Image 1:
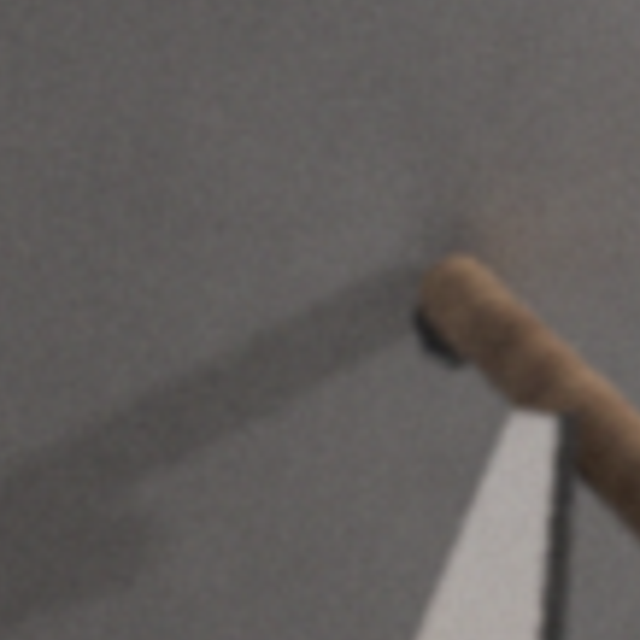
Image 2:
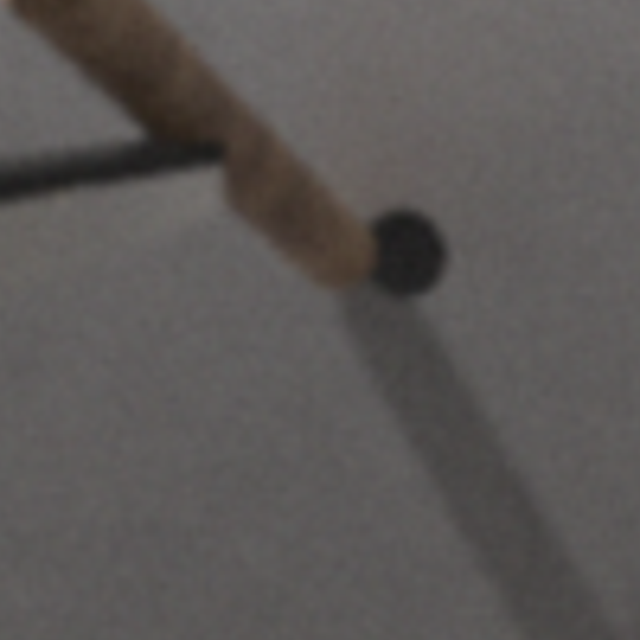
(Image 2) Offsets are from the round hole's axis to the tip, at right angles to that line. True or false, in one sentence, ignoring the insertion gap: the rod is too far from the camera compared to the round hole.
True, it is too far from the camera.

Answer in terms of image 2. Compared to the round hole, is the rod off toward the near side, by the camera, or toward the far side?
Toward the far side, 4.4 mm.

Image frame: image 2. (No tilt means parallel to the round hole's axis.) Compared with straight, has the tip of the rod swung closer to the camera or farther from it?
farther

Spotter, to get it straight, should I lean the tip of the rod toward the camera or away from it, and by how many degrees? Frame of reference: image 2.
Toward the camera, 9°

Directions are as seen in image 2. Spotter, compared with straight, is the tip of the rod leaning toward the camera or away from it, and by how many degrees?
Away from the camera, 9°

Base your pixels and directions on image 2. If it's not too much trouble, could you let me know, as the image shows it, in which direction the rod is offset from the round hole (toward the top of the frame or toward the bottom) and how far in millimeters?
Toward the top of the frame, 1.8 mm

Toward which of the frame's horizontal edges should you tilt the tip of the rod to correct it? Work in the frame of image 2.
Toward the top edge
